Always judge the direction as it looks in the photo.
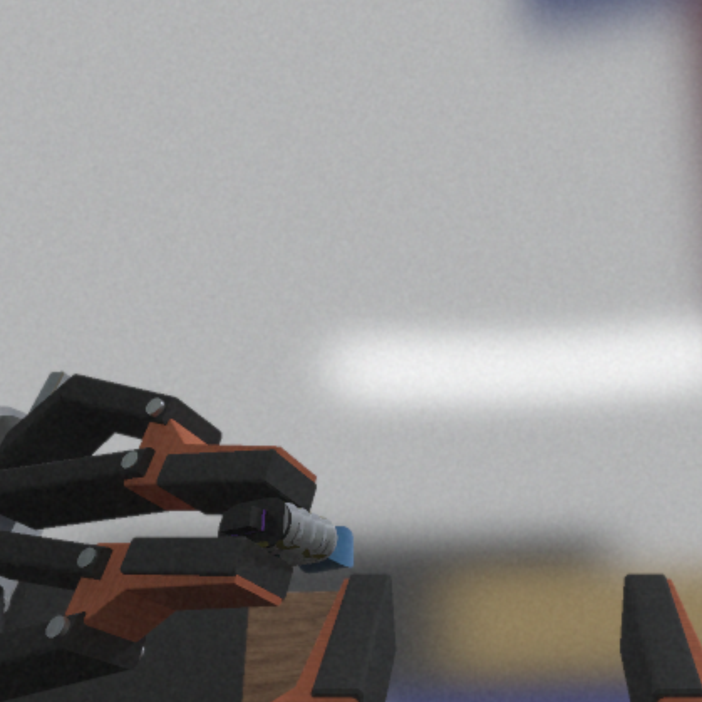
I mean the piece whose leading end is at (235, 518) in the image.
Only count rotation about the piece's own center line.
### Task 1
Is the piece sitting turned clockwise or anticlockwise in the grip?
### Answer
anticlockwise
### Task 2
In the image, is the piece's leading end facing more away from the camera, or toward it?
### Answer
toward
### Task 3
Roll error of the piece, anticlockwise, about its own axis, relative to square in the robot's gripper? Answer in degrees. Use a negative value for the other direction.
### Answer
9.4
